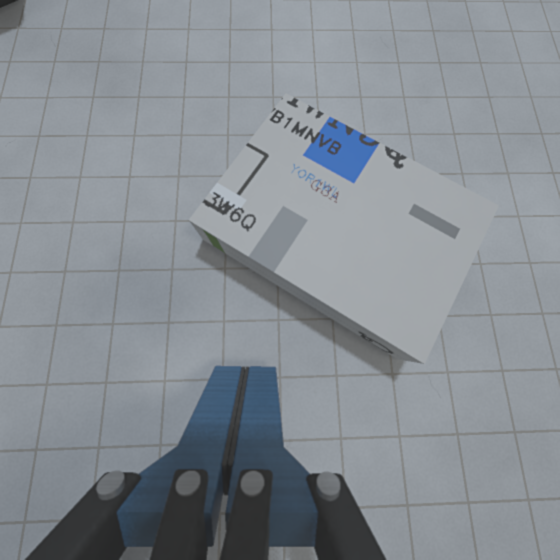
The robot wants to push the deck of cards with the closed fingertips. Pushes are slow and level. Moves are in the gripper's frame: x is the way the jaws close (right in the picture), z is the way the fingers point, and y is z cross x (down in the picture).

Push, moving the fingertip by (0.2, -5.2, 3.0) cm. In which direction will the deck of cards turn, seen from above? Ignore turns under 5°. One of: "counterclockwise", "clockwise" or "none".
clockwise
